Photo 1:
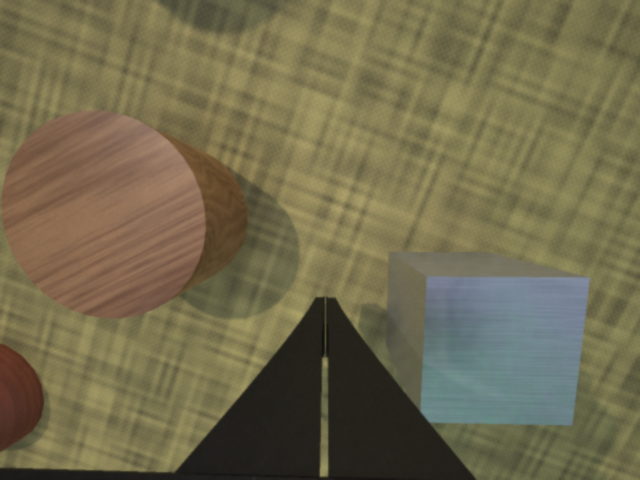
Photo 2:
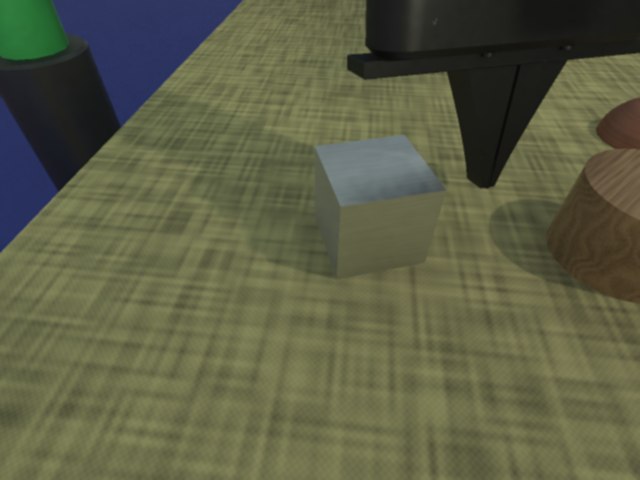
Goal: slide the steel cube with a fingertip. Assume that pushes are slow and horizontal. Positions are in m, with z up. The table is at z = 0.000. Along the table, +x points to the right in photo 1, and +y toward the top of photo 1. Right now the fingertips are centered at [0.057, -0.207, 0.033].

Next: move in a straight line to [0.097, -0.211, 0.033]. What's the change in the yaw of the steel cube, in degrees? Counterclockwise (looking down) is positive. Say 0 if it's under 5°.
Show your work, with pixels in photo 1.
The push goes from [325, 311] to [436, 325].
In photo 1, it goes mostly right.
The center of mass is at [461, 320]. Projected to the push's height, it's at [475, 331].
The push's line passes through the center of mass.
Pushing right, through the center of mass, slides it with almost no turn.
Answer: 0
